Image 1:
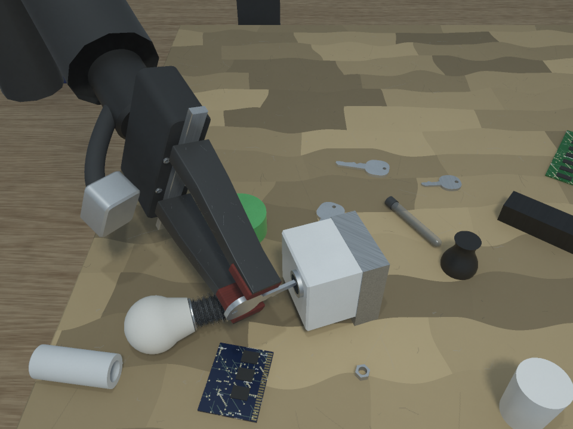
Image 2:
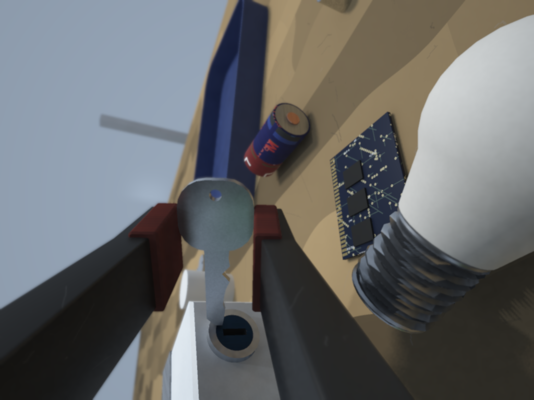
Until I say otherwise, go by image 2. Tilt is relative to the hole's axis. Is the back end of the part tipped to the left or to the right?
left
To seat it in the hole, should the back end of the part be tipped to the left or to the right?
right
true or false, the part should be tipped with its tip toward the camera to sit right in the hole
false
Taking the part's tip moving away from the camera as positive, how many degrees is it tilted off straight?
-9.1°
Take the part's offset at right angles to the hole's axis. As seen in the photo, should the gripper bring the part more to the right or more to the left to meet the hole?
It should bring it more to the right.
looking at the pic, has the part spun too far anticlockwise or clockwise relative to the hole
clockwise
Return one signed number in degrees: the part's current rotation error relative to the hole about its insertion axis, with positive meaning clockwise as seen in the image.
15.3
